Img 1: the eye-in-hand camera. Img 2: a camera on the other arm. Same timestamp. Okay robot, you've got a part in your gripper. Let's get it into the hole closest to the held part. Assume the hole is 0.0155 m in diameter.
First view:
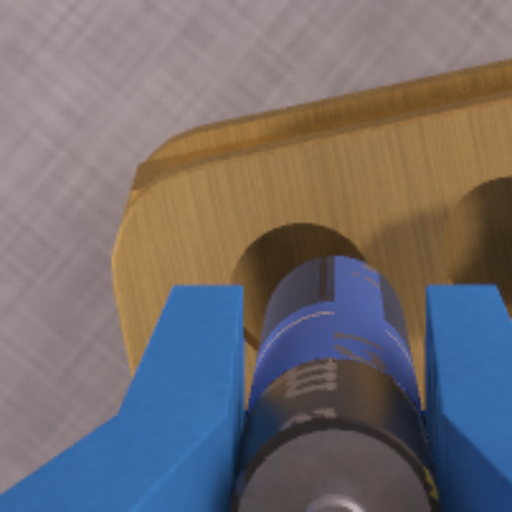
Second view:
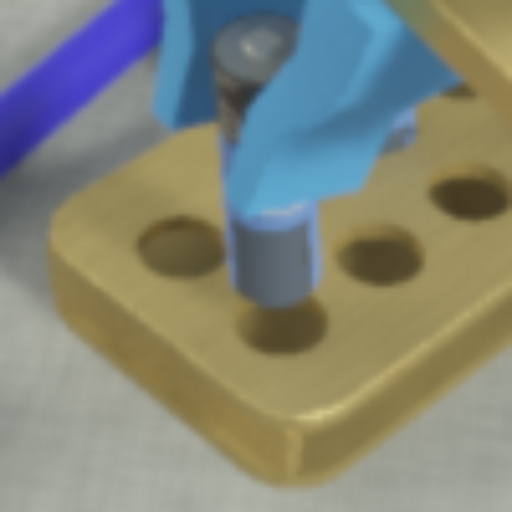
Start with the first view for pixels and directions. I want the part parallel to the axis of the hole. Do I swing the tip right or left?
left
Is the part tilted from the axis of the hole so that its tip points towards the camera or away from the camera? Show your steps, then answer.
If it were straight, the part would be seen about 22° from end-on
It's seen about 14° from end-on
Its rear end leans 22 - 14 = 8° towards the camera, so its tip points away from the camera
Answer: away
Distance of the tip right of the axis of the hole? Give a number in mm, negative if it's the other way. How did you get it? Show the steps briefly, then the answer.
Tip at (334, 327), hole at (301, 294)
Gap along the axis ≈ 8.1 mm
Pushed straight in, it lands at (329, 297)
Its miss has a component of 27.7 px right
Scale that way ≈ 9.34 px/mm
Offset = 27.7 / 9.34 = 3.0 mm
Answer: 3.0
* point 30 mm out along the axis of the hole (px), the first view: (315, 426)
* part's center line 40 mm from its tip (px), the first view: (334, 474)
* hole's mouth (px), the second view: (281, 321)
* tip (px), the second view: (274, 273)
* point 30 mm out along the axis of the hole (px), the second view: (289, 181)
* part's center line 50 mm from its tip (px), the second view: (261, 47)
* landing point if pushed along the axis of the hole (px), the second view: (272, 308)
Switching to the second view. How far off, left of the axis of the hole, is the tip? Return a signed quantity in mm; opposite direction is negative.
1.4
